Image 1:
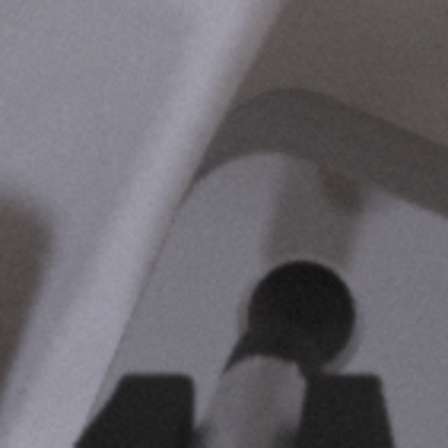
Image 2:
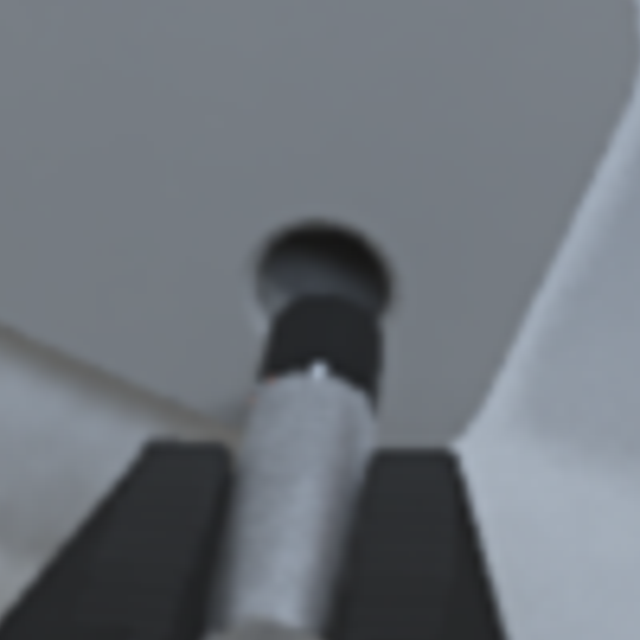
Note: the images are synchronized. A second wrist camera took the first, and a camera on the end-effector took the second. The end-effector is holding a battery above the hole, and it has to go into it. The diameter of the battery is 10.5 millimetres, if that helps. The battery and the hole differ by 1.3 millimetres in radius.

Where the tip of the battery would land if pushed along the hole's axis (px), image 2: (340, 288)
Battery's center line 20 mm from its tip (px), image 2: (303, 472)
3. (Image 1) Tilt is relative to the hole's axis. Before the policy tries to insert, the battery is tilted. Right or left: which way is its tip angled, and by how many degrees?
Right, 2 degrees
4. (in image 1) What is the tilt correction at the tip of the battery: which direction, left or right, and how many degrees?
Left, 2°
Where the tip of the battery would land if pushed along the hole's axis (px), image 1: (284, 324)
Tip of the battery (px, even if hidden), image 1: (275, 368)
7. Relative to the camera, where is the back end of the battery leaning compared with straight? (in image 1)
Toward the camera
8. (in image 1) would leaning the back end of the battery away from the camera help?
yes
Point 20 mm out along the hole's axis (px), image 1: (286, 400)
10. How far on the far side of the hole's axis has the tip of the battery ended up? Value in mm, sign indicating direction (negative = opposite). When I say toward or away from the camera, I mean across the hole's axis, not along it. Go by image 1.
0.9
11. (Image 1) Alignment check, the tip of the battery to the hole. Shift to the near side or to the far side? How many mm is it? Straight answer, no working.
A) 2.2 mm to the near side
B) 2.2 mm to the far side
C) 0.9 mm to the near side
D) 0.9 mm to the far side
C
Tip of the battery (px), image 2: (326, 339)
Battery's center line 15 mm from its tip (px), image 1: (259, 418)
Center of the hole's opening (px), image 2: (320, 292)
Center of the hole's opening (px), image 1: (300, 319)
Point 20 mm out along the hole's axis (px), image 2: (292, 386)
